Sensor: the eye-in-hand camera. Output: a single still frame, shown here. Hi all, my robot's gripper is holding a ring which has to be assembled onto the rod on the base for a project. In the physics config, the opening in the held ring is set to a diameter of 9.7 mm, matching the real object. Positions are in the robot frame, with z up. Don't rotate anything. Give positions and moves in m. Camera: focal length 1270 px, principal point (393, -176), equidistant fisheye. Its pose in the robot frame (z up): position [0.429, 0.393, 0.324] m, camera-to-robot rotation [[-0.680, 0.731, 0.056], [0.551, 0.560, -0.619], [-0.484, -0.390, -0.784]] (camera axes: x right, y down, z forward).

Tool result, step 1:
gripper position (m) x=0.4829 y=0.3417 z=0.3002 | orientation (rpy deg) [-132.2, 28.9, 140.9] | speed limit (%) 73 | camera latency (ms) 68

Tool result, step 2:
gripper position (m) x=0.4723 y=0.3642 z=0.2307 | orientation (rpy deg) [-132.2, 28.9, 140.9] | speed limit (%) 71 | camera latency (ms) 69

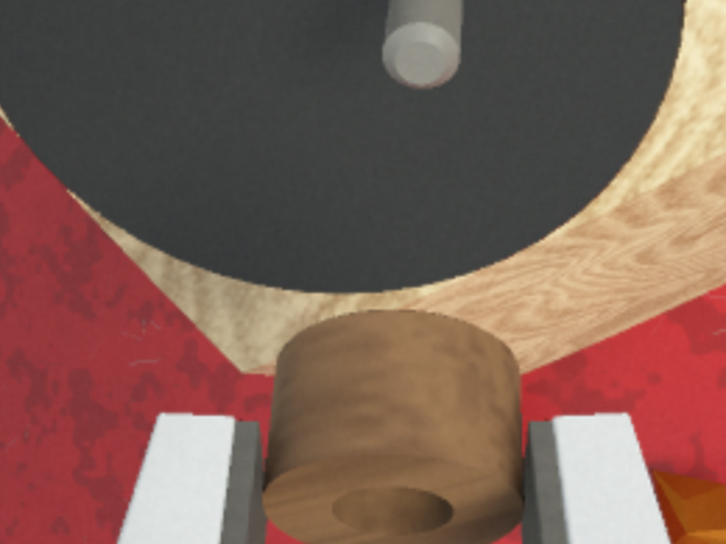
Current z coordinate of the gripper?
0.2307
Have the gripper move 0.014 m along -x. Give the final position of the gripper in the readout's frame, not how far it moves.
x=0.4583 y=0.3642 z=0.2307
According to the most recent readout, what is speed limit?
71%
